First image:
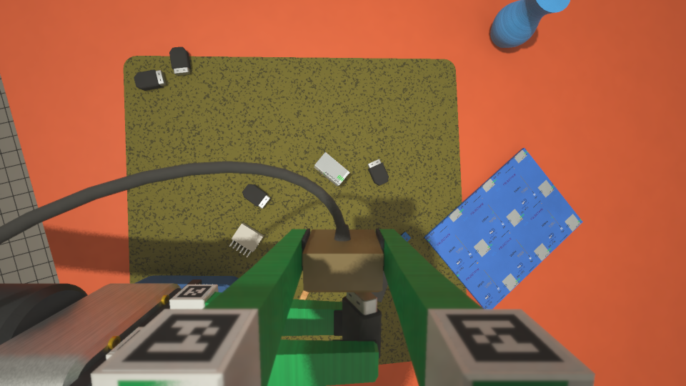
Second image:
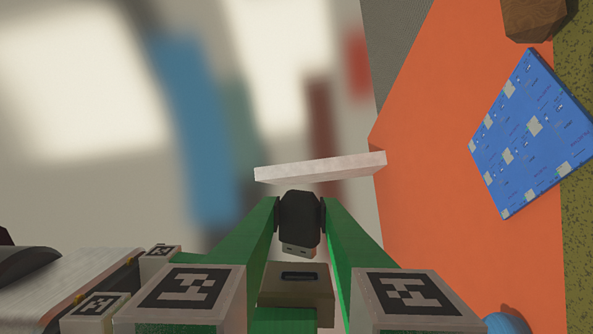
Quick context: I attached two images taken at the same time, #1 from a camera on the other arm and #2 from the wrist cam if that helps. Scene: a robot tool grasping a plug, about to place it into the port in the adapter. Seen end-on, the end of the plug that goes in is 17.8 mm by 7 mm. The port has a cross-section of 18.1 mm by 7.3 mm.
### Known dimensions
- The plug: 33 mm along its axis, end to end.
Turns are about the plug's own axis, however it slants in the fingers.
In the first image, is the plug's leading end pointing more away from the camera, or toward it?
Toward

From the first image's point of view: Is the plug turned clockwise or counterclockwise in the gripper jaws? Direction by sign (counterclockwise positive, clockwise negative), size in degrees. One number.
+25

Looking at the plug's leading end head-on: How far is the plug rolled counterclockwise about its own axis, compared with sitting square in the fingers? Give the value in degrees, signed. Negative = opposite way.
+25

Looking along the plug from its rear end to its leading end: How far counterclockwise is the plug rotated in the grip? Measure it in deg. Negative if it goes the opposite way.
-25
